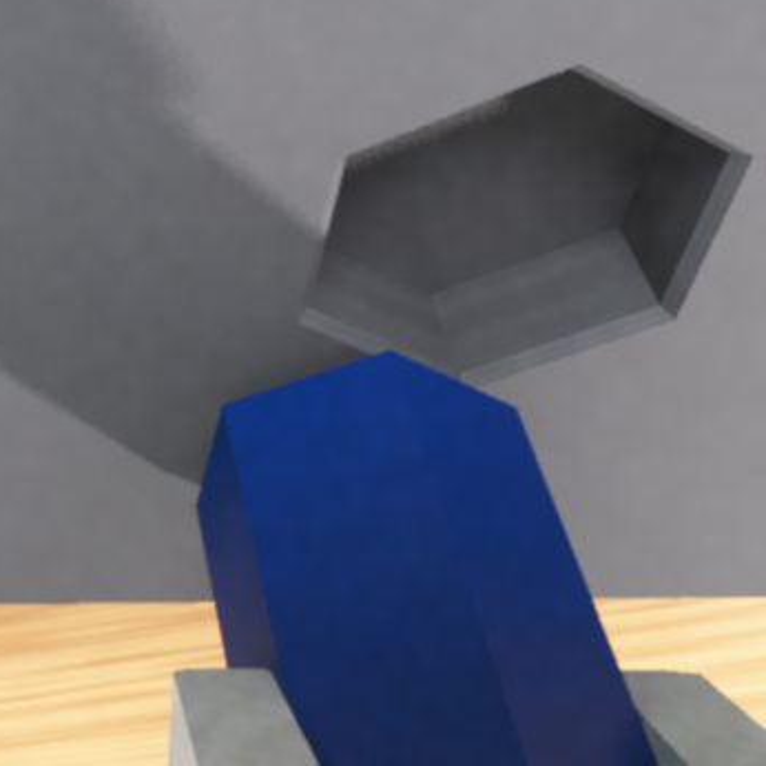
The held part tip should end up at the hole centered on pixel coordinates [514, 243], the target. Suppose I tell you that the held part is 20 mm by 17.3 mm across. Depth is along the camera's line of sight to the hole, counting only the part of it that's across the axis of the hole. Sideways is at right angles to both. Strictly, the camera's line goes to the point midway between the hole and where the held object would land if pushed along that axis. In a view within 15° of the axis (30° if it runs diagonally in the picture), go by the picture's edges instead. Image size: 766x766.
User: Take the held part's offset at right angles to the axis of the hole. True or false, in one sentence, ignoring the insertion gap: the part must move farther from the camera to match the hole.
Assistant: False, it must not move farther from the camera.
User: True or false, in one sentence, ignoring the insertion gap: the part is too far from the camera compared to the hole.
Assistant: True, it is too far from the camera.
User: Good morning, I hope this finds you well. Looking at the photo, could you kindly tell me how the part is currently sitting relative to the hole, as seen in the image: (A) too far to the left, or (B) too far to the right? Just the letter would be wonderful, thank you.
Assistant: A
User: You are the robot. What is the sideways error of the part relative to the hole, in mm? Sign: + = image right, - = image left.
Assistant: -12.5 mm
